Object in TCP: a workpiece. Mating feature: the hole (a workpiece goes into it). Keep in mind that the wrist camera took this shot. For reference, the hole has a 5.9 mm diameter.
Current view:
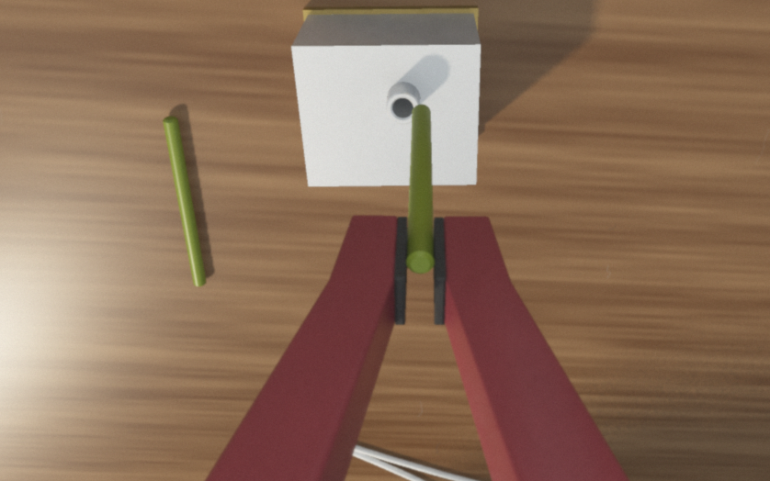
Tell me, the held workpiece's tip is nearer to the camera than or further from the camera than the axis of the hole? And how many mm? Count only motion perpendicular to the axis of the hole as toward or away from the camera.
4 mm nearer
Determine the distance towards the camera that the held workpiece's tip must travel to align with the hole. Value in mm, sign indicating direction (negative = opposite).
-4
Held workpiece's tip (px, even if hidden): (421, 112)
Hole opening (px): (402, 108)
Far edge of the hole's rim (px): (402, 118)
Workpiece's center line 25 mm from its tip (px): (421, 153)
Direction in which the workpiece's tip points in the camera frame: [-0.01, -0.56, 0.83]
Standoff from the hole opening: 11 mm
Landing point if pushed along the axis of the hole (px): (421, 96)
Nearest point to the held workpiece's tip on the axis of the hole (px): (401, 125)
